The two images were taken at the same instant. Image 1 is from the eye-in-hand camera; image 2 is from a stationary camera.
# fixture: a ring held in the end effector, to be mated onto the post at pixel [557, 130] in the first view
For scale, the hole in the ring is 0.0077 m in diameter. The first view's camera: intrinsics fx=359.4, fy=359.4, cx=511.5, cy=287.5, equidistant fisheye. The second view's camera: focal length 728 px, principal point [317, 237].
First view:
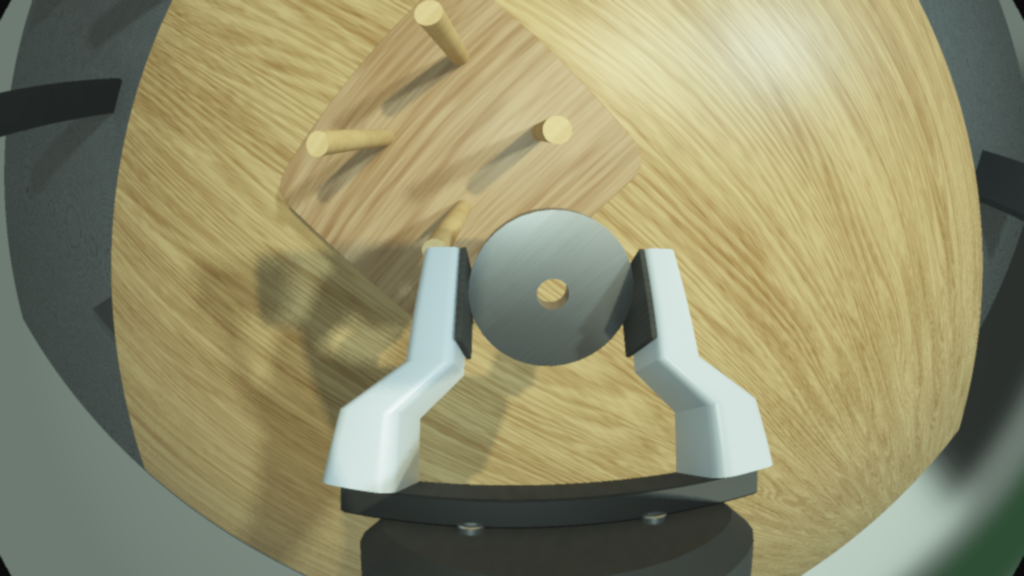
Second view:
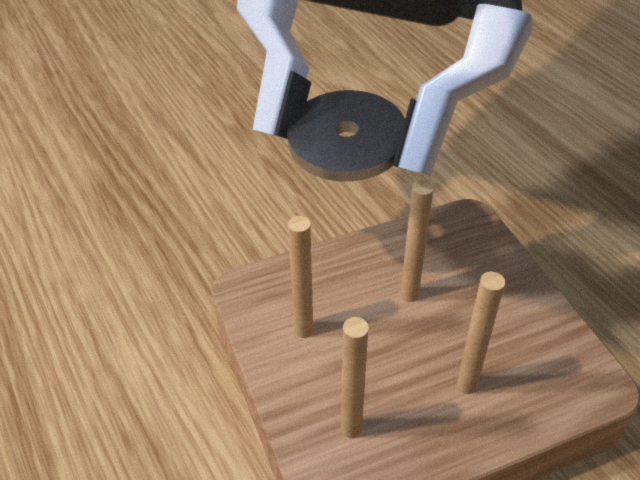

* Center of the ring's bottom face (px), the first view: [550, 287]
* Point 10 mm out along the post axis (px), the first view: [563, 129]
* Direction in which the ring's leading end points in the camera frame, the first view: [-0.01, -0.34, 0.94]
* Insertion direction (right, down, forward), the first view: [0.00, -0.41, 0.91]
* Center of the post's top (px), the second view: [299, 223]
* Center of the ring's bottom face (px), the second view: [347, 139]
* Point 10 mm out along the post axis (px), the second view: [298, 200]
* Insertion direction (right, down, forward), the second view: [0.01, 0.69, 0.72]
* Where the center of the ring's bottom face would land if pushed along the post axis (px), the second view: [346, 151]
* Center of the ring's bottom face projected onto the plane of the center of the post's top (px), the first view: [548, 279]

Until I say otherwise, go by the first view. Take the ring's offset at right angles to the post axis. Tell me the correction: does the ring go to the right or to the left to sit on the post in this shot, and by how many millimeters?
To the right, 1.0 millimeters

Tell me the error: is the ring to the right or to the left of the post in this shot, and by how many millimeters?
To the left, 1.0 millimeters

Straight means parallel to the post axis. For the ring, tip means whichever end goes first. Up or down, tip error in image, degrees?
Down 4.5°

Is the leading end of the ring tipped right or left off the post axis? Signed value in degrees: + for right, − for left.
-0.5

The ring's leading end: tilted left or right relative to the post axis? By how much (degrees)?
Left, 0.5°

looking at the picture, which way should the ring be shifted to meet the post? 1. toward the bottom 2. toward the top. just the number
2

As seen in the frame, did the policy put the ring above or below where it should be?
Below
